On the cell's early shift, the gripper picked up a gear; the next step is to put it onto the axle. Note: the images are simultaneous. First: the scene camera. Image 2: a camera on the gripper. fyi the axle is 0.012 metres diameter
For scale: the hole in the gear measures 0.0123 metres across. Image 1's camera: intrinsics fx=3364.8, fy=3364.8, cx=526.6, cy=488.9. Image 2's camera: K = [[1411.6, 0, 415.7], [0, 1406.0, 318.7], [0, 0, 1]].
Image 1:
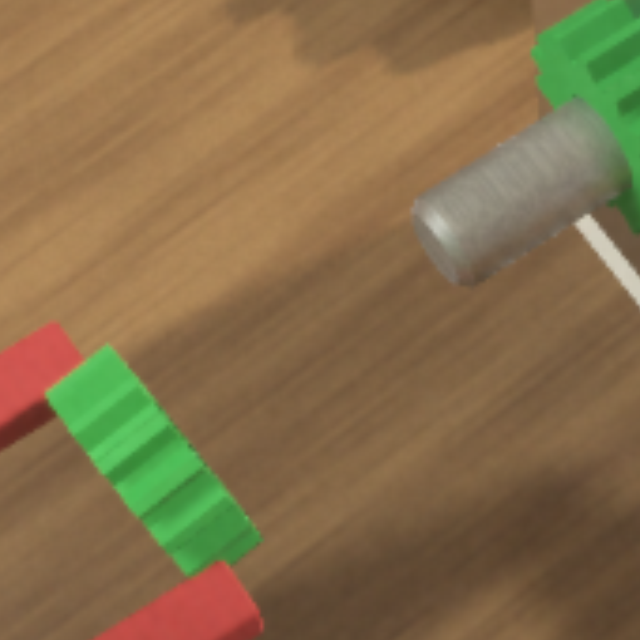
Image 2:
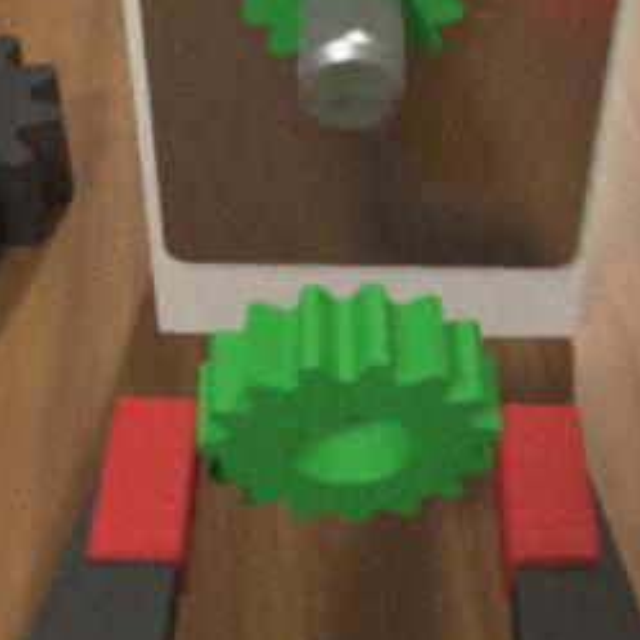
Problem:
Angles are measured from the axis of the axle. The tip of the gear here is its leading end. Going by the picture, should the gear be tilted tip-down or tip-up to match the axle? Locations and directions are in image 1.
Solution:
tip-down
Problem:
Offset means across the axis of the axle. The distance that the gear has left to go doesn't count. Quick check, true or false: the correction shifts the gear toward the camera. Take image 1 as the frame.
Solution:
True
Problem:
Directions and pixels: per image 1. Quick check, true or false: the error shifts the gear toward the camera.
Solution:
False
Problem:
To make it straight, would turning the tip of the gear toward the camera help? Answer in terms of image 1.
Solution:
No
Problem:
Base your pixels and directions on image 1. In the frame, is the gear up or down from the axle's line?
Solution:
It's down from the line in the frame.
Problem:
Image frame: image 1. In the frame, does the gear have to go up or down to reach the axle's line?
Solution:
It has to go up in the frame.
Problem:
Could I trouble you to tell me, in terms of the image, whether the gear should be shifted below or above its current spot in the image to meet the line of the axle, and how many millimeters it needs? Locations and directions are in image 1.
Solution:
Above, 3.4 mm
